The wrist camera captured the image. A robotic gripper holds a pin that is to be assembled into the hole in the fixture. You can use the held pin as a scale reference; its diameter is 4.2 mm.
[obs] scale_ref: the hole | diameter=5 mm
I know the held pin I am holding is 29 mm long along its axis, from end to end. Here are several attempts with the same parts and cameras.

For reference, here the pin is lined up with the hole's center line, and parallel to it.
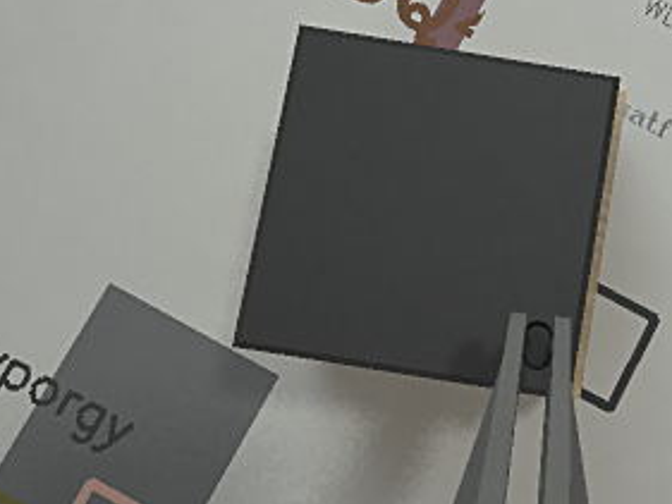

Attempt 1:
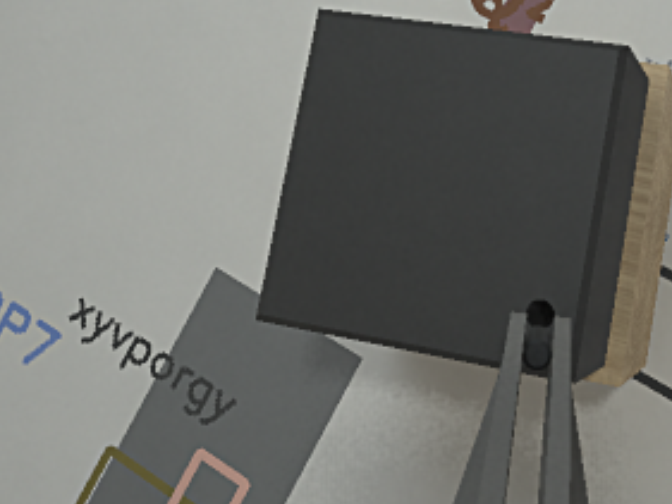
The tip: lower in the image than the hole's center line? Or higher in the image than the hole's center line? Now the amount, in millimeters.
lower, 4 mm
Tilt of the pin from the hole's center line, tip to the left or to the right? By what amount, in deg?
left, 13.2 degrees
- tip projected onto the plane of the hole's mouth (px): [538, 338]
